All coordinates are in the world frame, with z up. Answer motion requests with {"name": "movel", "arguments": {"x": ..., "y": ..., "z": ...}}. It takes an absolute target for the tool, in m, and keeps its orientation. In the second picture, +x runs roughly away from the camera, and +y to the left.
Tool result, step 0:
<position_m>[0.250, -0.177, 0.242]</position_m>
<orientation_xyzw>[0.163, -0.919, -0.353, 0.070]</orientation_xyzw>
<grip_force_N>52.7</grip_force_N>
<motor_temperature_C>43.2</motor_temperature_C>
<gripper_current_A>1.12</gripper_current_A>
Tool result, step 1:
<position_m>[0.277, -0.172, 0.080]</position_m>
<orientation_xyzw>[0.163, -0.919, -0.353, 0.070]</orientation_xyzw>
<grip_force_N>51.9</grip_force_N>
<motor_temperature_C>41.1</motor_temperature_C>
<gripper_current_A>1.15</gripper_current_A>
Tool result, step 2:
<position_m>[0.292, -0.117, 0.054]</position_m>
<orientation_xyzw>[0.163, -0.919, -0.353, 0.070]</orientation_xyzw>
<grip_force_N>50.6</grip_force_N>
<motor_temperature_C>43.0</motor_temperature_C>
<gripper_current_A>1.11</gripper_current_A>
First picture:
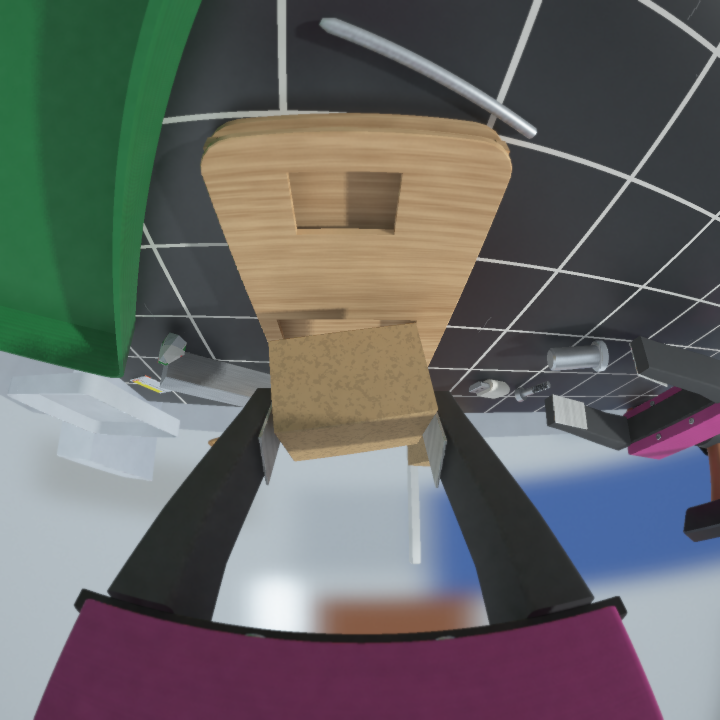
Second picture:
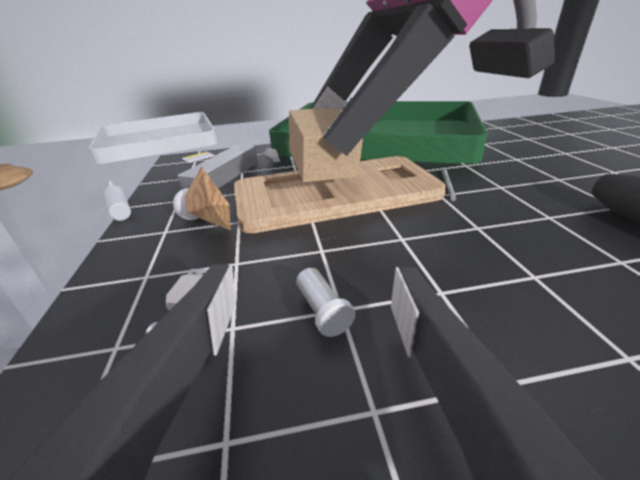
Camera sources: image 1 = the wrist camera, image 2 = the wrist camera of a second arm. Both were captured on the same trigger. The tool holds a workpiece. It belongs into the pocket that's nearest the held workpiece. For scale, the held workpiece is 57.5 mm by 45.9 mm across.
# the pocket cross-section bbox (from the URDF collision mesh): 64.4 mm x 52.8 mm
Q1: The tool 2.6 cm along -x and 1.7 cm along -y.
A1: {"name": "movel", "arguments": {"x": 0.266, "y": -0.134, "z": 0.054}}
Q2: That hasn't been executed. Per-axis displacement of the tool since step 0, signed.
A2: [0.042, 0.060, -0.188]
